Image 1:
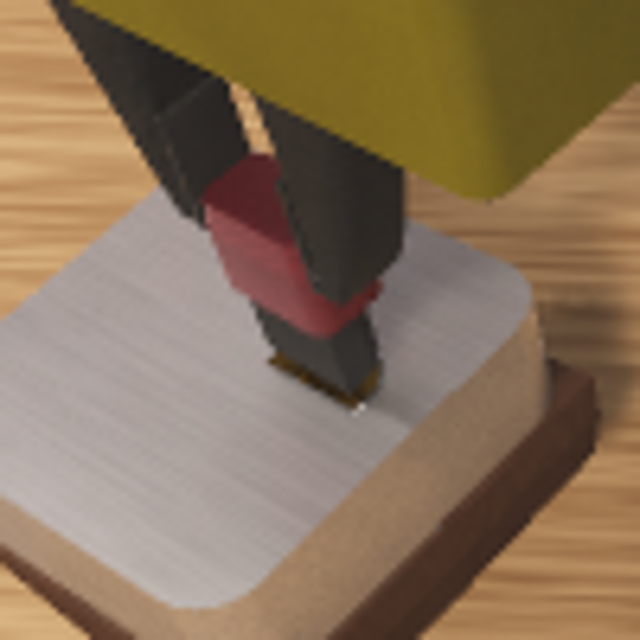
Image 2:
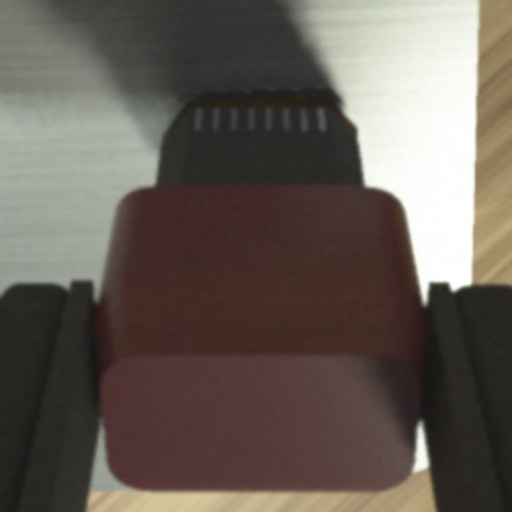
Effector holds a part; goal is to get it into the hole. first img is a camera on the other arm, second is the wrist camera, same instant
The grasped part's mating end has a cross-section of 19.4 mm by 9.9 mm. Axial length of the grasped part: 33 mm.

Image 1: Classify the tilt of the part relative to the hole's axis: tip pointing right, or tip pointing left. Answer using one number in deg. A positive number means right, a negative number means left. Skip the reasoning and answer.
0

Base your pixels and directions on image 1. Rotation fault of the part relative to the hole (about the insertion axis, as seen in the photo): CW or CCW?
CW

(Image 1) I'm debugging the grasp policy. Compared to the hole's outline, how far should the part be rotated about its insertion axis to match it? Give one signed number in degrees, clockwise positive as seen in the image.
-3°

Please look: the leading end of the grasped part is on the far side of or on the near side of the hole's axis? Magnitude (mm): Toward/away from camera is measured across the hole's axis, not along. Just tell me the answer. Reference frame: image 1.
Far side, 0.4 mm

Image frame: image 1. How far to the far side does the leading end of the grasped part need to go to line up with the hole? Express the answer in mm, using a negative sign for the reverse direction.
-0.4

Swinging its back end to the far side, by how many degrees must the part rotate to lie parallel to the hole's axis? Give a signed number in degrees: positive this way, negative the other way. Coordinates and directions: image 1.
0

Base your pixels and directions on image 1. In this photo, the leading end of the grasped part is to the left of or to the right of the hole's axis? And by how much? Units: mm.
Right, 0.7 mm
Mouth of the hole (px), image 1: (329, 365)
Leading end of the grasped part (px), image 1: (329, 351)
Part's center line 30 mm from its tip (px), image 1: (279, 211)
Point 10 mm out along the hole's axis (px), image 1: (313, 322)
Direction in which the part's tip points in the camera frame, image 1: [0.20, 0.62, 0.76]
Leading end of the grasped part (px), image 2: (260, 149)
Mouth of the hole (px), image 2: (260, 140)
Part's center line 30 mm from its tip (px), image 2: (260, 396)
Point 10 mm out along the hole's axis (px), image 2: (260, 204)
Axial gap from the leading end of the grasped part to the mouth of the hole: 2.6 mm
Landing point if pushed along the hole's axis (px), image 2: (260, 133)
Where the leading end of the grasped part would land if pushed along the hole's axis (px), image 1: (333, 362)
